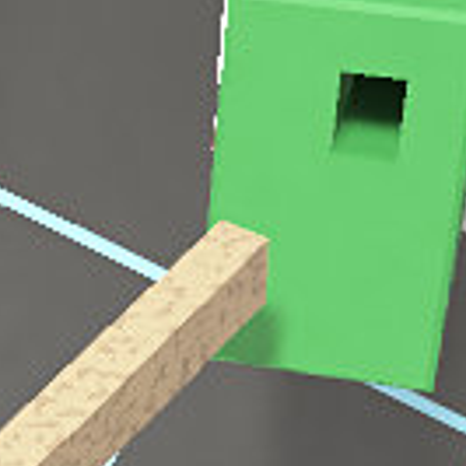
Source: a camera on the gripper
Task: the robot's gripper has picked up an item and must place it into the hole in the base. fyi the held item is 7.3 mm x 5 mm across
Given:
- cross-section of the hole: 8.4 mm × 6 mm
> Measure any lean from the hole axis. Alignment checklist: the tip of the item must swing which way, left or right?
left

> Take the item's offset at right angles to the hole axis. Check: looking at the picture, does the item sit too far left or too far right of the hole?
Too far left

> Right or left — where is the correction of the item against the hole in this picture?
Right

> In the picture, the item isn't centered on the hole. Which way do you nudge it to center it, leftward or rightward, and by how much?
Rightward, 6.8 mm

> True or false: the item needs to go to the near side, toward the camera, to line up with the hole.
True

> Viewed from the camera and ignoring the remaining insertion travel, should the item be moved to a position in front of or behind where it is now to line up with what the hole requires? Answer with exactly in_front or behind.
in_front

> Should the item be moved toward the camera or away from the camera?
toward the camera

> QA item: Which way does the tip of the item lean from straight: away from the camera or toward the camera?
The tip leans 15° toward the camera.
